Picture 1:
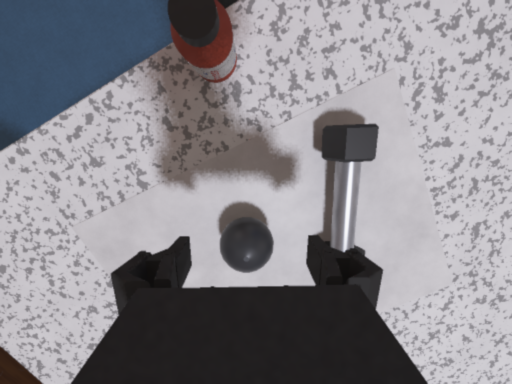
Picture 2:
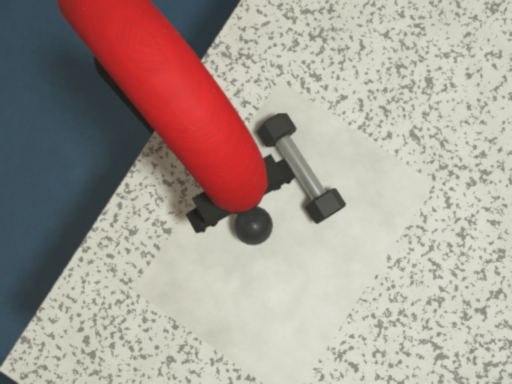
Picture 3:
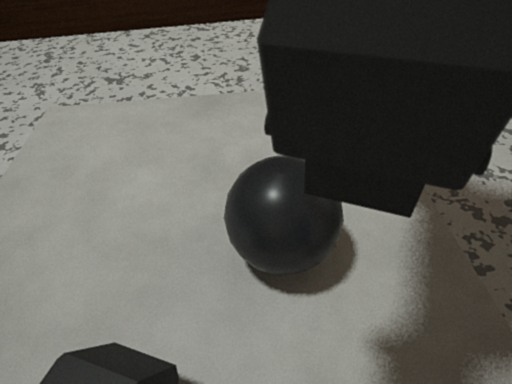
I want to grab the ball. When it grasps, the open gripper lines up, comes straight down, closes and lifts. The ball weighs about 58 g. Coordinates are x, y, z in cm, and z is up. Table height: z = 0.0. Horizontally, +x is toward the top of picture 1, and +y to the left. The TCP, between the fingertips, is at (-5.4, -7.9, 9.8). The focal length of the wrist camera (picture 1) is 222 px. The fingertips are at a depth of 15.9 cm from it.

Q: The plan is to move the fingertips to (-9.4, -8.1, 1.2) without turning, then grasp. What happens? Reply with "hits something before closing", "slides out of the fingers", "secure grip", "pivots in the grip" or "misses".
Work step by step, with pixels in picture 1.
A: Open fingertips: (214, 242) and (287, 241)
Their height above the table: 1.2 cm
Way in: clear.
The fingers overlap it by 4.5 cm from their tips.
Width at the pads: 5.6 cm
Once gripped, the pads press on it head-on.
Weight: about 58 g
Center of mass: (246, 243), 0.6 cm horizontally from the middle of where it's gripped
The pads can hold that.
Answer: secure grip
